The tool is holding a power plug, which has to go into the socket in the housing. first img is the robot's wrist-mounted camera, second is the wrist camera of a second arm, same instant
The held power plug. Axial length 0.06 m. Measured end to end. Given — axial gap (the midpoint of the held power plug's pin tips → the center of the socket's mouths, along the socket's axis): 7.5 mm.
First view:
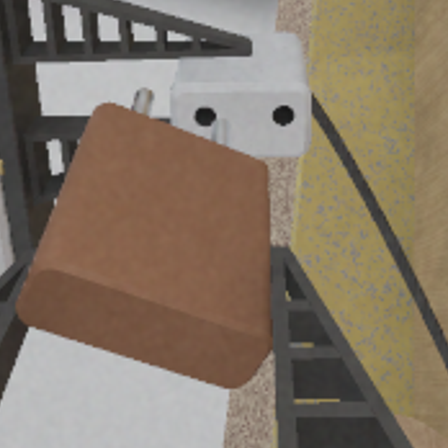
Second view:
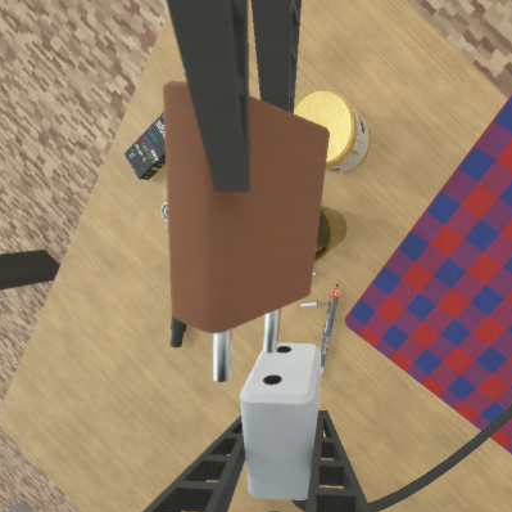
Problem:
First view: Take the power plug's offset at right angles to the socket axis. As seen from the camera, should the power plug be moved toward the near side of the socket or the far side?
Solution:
far
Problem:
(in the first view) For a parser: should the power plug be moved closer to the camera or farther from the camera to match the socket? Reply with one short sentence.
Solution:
It should be moved farther from the camera.
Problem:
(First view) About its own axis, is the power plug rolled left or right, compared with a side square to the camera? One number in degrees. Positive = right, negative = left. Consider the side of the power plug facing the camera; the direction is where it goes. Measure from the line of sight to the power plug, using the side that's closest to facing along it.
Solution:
+14
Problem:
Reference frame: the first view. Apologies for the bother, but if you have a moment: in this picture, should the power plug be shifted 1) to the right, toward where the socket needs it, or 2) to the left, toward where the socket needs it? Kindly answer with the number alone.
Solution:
1
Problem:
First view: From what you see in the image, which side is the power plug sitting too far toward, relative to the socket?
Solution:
The left
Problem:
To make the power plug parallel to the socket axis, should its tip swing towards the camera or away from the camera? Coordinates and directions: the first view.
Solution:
away
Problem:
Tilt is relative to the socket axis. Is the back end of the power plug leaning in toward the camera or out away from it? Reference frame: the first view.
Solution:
away
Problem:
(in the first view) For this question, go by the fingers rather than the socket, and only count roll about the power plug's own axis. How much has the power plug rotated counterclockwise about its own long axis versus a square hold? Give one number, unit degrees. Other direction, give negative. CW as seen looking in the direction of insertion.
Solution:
-26
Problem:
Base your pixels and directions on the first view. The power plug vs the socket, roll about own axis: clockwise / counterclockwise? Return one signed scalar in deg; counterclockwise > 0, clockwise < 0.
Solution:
-26
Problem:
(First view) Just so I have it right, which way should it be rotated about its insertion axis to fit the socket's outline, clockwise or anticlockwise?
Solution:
Anticlockwise
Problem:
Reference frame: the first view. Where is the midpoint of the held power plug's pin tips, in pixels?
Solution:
[183, 110]
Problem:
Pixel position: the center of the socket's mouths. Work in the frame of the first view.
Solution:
[244, 116]
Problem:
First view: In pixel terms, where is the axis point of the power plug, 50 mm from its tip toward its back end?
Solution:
[154, 279]
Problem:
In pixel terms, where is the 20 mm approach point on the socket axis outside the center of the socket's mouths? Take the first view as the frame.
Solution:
[243, 158]
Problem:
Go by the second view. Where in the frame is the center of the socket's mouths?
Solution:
[278, 363]
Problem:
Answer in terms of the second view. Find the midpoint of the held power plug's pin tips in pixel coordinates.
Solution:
[247, 363]
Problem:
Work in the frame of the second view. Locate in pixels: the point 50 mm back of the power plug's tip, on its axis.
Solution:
[258, 163]
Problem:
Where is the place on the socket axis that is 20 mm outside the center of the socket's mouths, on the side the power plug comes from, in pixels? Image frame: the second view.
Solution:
[276, 303]
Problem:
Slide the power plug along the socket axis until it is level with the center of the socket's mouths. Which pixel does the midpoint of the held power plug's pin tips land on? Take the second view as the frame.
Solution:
[249, 387]
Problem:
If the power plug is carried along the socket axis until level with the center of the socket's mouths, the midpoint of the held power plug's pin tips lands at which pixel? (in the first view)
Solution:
[186, 96]
